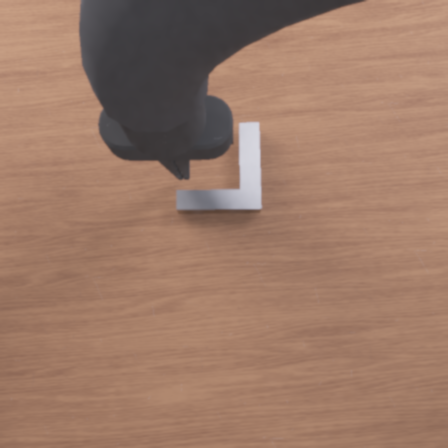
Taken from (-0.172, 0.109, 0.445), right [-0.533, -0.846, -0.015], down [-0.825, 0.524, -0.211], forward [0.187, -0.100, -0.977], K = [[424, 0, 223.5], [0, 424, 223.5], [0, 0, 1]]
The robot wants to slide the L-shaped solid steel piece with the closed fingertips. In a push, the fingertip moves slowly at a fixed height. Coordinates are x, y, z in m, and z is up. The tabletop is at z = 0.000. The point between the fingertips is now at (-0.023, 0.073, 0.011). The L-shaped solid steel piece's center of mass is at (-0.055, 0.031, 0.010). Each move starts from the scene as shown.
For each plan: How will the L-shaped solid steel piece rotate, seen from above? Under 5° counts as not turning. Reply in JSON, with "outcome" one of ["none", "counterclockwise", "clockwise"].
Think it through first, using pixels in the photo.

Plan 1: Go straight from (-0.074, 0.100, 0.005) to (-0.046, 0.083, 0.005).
Center of mass: (233, 181)
Path: (188, 230) to (188, 200)
Looking along the push, its line passes 0.048 m left of the center of mass.
Pushing on the left turns it clockwise.
Answer: {"outcome": "clockwise"}

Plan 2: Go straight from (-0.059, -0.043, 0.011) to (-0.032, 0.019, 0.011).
Center of mass: (233, 181)
Path: (293, 149) to (231, 157)
Looking along the push, its line passes 0.027 m right of the center of mass.
Pushing on the right turns it counterclockwise.
Answer: {"outcome": "counterclockwise"}

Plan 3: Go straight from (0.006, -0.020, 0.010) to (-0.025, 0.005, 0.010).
Center of mass: (233, 181)
Path: (242, 112) to (238, 146)
Looking along the push, its line passes 0.001 m left of the center of mass.
That leaves almost no lever to turn it.
Answer: {"outcome": "none"}
